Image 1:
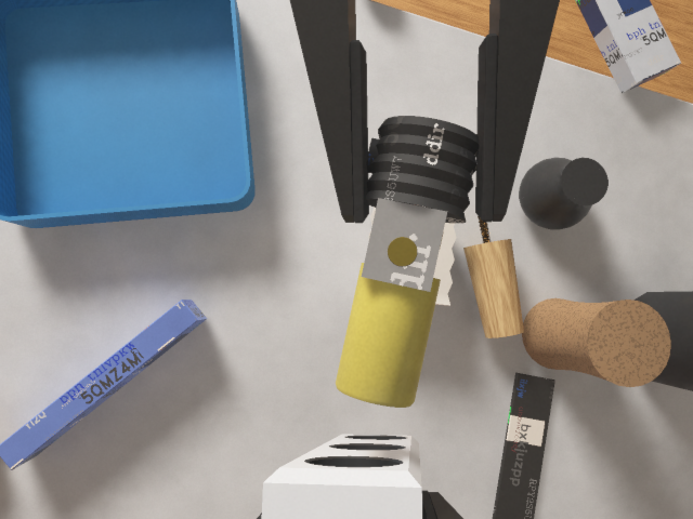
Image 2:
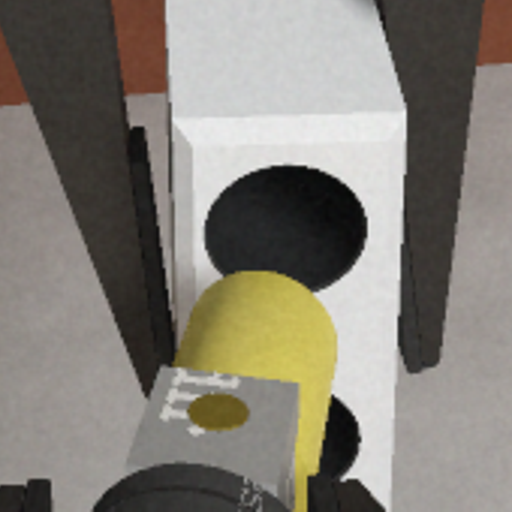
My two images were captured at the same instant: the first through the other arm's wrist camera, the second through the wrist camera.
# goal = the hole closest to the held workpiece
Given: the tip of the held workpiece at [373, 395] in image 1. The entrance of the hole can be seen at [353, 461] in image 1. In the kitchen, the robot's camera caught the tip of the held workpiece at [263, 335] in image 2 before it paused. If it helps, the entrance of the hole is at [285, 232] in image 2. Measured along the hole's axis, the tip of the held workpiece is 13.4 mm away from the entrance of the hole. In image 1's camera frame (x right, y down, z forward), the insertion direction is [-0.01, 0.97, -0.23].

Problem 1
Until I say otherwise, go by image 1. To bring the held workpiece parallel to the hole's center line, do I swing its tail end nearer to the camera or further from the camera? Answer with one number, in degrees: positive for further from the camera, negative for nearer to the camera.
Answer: 12
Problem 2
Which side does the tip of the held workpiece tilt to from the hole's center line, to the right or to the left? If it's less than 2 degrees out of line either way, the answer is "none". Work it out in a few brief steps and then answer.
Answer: Tip at [373, 395]
50 mm back along its center line: [421, 173]
If it were straight, that would be at [374, 180]
The difference has a component of 45.3 px to the right
At about 4.36 px/mm, that's 45.3 / 4.36 = 10.4 mm
Its tail end leans asin(10.4 / 50) = 12° that way, so its tip points to the left
Final answer: Left
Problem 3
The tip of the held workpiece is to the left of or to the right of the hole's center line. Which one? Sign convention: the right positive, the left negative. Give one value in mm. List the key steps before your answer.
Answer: Tip at [373, 395], hole at [353, 461]
Gap along the axis ≈ 13.4 mm
Pushed straight in, it lands at [373, 459]
Its miss has a component of 20.1 px to the right
Scale that way ≈ 4.76 px/mm
Offset = 20.1 / 4.76 = 4.2 mm
Final answer: 4.2
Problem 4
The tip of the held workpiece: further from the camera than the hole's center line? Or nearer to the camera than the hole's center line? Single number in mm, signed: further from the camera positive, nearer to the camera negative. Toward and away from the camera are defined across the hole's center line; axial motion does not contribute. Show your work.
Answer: Image 1: tip at [373, 395], hole at [353, 461]
Image 2: tip at [263, 335], hole at [285, 232]
Let g be the gap along the axis, d the offset away from image 1's camera, and s the offset to the right in image 1
s ≈ 4.2 mm
In image 1 it looks 13.7 mm out along the axis: 0.99 g + 0.11 d = 13.7
In image 2 it looks 11.2 mm out along the axis: 0.63 g + 0.78 d - 0.03 s = 11.2
Solving: g = 13.4 mm, d = 3.7 mm
Final answer: 3.7
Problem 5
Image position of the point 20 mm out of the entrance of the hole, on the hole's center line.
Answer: [354, 363]
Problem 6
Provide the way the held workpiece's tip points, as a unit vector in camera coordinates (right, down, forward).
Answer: [-0.21, 0.98, -0.02]
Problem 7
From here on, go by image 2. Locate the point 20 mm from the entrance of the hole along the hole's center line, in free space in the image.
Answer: [303, 347]
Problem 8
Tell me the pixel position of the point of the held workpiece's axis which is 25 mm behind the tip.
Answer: [229, 466]
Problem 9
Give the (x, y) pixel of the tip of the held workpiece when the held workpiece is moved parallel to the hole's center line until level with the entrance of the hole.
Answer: [254, 260]
